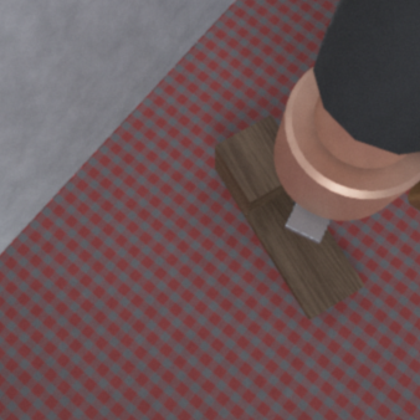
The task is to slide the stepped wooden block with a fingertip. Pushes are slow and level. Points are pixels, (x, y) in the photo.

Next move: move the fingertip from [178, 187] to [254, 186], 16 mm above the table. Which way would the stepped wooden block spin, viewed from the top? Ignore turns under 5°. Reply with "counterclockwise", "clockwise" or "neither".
clockwise
